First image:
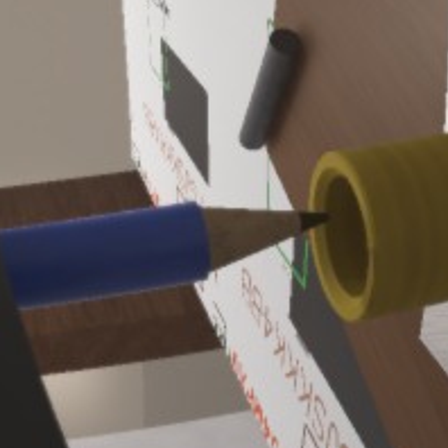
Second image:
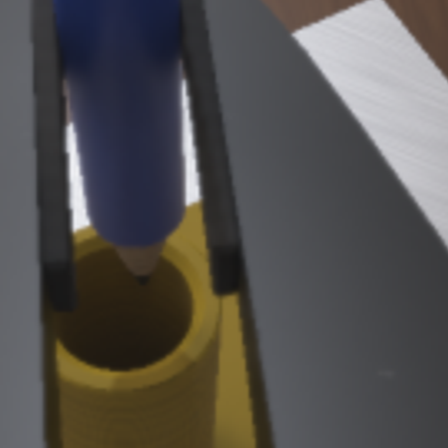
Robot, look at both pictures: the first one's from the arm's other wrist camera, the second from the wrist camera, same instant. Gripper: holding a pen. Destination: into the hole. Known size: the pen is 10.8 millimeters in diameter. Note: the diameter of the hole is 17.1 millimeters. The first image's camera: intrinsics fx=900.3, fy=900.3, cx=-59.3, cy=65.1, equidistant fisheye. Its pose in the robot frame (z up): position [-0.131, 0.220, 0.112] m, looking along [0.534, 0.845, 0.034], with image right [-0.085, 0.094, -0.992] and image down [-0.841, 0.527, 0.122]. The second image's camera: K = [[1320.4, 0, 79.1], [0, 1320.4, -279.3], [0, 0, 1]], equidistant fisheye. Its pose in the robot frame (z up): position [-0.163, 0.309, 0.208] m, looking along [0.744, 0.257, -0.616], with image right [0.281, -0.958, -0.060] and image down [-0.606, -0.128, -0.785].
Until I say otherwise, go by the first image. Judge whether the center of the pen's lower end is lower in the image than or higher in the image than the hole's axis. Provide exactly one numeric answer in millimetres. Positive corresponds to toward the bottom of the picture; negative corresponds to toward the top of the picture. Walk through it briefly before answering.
Leading end at [328, 216], hole at [338, 238]
Gap along the axis ≈ 1.5 mm
Pushed straight in, it lands at [338, 214]
Its miss has a component of 22.9 px toward the top of the picture
Scale that way ≈ 7.3 px/mm
Offset = 22.9 / 7.3 = 3.1 mm
Answer: -3.1
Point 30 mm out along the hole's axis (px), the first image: [127, 273]
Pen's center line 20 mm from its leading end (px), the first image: [188, 242]
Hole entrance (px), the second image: [121, 302]
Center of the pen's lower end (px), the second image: [143, 281]
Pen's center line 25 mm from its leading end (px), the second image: [133, 172]
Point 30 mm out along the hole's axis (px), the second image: [110, 170]
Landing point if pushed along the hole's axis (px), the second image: [143, 287]
